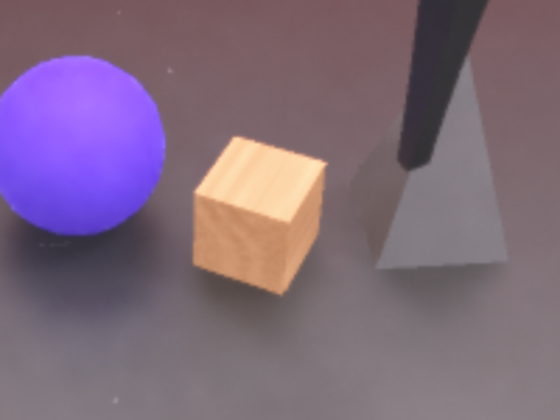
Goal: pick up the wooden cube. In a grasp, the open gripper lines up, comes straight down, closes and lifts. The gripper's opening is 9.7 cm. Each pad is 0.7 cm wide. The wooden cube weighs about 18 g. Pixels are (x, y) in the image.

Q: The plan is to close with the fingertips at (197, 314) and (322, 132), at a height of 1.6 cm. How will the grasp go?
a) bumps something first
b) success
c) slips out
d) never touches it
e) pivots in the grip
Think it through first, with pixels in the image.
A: Way in: clear.
The fingers overlap it by 1.5 cm from their tips.
Width at the pads: 3.0 cm
Once gripped, the pads press on it head-on.
Weight: about 18 g
Center of mass: (258, 214), 0.2 cm horizontally from the middle of where it's gripped
The pads can hold that.
Answer: b
